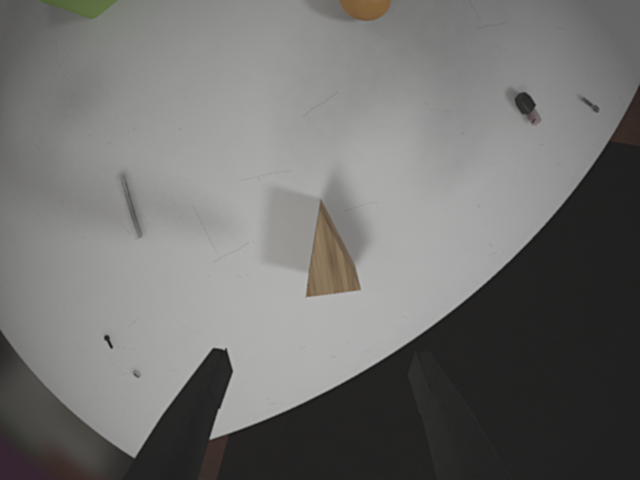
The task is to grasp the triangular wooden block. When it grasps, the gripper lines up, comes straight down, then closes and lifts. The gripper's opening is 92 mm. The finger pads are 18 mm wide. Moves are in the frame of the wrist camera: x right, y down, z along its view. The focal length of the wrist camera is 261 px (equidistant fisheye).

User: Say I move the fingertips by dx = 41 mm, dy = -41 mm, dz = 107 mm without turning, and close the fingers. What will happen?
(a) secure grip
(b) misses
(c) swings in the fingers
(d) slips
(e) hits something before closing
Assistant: e
